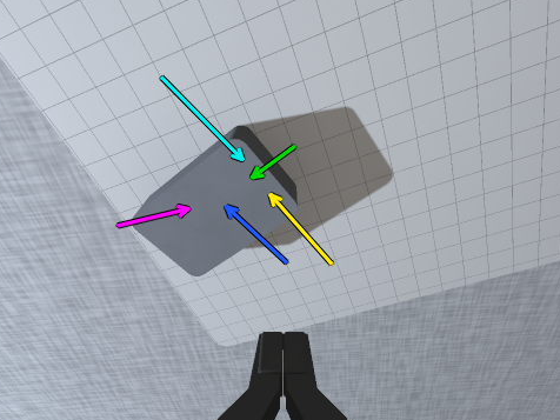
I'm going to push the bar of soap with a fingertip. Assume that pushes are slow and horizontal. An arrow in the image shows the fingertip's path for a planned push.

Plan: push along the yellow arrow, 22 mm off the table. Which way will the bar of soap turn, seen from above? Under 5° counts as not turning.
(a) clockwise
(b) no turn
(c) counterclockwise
c
